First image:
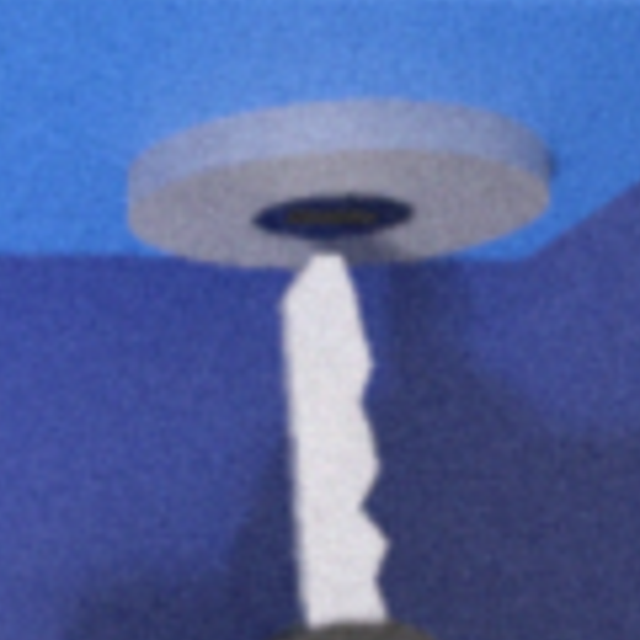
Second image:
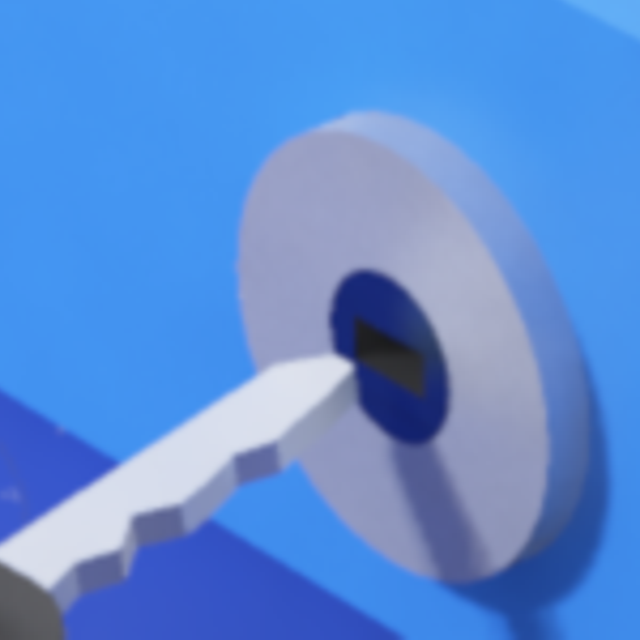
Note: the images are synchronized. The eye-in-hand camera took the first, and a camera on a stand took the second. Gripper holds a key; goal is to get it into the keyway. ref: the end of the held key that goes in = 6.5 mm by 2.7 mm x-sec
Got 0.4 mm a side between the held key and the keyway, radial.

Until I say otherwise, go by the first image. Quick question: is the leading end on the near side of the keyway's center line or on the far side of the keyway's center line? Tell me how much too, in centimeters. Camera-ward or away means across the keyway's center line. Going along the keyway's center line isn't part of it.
0.04 cm to the far side

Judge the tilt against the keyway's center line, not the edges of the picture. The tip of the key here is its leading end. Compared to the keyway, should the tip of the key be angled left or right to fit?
Right.

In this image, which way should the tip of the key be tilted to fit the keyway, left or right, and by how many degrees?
Right, 1.6 degrees

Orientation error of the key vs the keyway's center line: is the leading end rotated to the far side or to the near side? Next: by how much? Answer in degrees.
8.6° to the near side

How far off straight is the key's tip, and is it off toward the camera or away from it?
8.6°, toward the camera

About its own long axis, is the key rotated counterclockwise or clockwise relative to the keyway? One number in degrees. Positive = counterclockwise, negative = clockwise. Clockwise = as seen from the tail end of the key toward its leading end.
-0.5

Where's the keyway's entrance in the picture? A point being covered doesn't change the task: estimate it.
(332, 217)

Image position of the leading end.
(322, 258)

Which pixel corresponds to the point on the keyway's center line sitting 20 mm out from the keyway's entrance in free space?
(342, 474)

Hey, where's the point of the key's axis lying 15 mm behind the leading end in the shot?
(335, 451)

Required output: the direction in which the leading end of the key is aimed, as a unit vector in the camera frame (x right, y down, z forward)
[-0.06, -1.00, 0.05]

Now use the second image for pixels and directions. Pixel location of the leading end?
(345, 377)

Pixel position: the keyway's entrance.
(390, 356)

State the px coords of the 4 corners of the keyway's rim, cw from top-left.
(354, 314), (424, 354), (425, 399), (355, 358)

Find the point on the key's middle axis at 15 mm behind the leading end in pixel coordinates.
(173, 491)

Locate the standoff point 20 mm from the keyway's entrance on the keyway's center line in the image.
(145, 465)

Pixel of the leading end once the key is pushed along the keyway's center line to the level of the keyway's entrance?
(383, 360)

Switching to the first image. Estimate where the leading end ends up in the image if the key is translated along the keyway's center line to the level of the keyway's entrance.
(321, 219)
